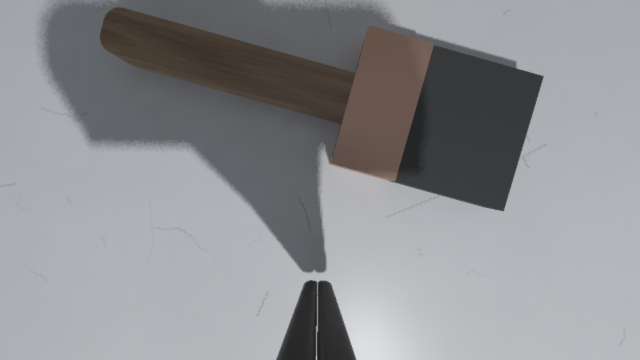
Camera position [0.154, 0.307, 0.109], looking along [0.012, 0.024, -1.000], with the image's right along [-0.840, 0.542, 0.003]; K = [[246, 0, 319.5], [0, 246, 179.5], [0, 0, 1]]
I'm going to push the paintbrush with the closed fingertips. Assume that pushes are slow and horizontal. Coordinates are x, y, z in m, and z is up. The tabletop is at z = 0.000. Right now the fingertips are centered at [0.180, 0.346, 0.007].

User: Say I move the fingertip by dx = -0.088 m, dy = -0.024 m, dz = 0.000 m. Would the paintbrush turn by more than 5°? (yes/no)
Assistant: yes
